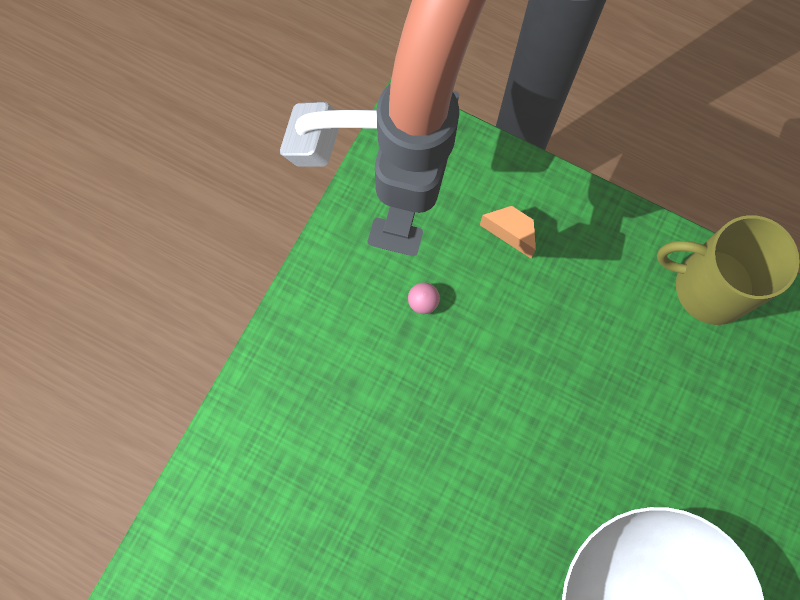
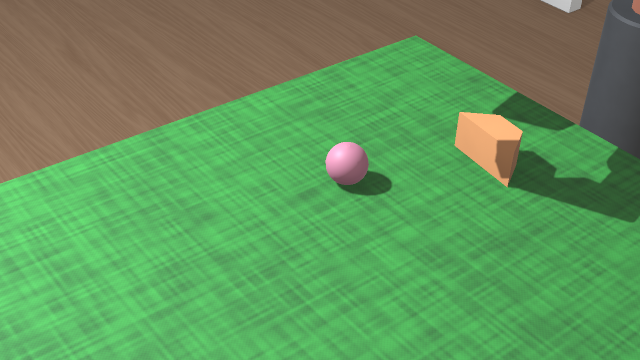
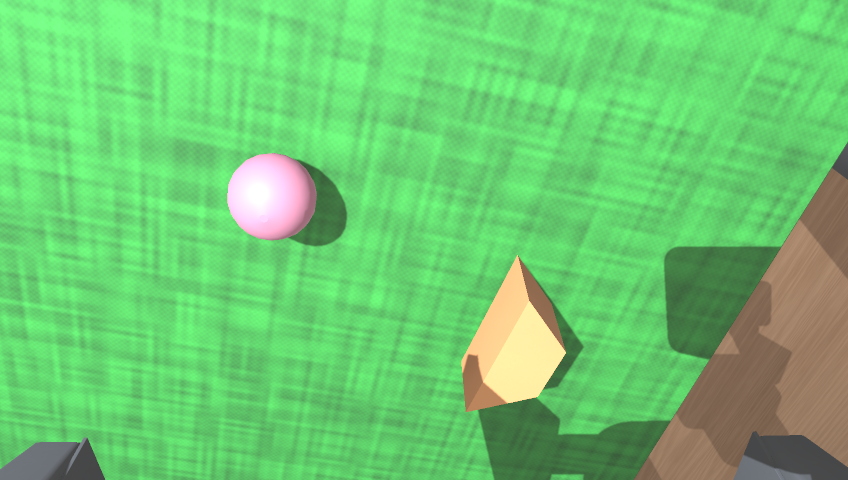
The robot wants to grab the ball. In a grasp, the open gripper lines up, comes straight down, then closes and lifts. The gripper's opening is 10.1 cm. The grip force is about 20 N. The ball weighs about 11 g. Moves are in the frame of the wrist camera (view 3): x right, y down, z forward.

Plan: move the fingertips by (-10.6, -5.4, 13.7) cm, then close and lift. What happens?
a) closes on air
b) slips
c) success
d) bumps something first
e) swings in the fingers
d

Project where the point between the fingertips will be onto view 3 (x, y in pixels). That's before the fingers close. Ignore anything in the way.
(143, 190)

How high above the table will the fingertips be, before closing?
1.6 cm
